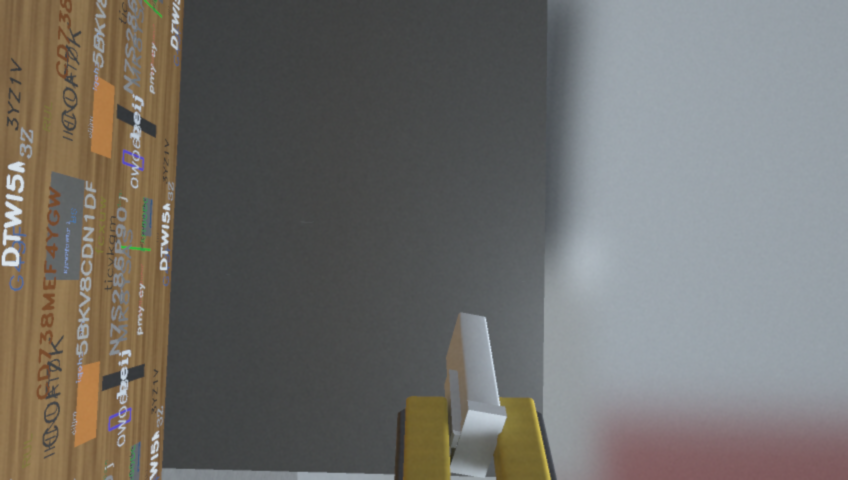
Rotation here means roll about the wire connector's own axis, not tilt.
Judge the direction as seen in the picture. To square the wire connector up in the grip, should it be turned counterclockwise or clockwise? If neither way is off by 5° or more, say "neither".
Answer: counterclockwise

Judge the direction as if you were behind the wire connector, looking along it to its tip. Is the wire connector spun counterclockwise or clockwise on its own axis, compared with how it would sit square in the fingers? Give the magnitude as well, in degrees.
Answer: clockwise, 11.6°
